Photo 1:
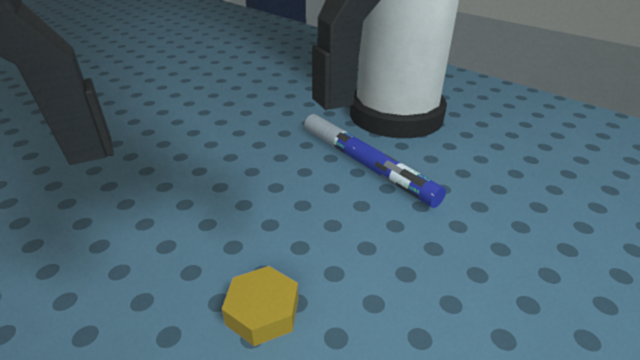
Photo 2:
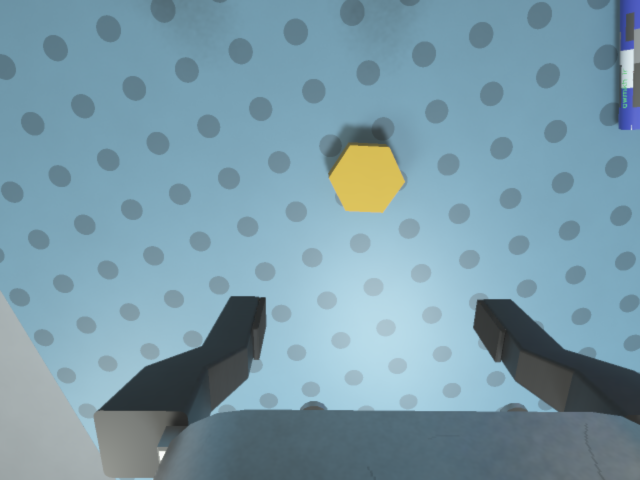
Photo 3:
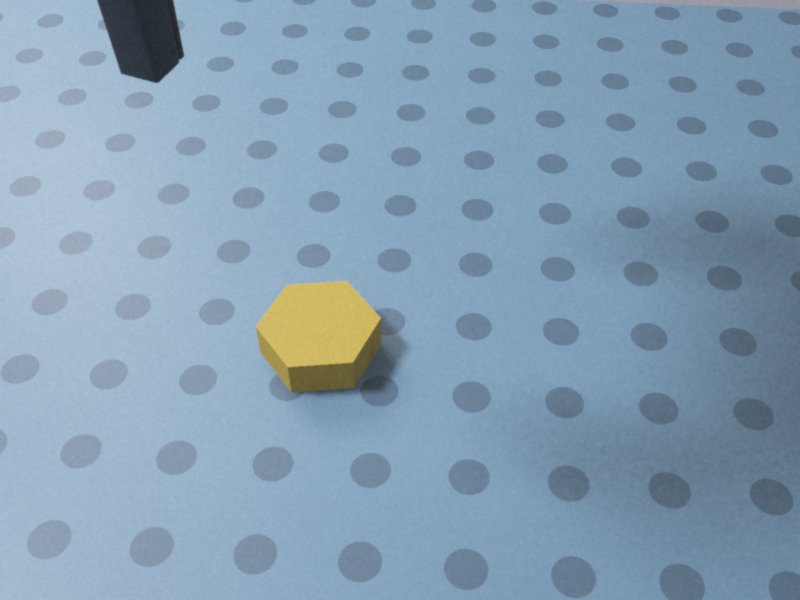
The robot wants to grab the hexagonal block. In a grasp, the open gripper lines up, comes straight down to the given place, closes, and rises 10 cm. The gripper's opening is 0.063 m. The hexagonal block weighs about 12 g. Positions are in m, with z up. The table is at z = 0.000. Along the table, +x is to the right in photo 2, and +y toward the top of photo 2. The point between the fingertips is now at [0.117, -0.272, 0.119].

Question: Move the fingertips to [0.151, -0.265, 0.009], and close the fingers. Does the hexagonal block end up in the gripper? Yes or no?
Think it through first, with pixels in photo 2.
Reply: Open fingertips: [352, 200] and [469, 202]
Their height above the table: 0.009 m
Way in: a finger hits the hexagonal block at [351, 210].
Answer: No
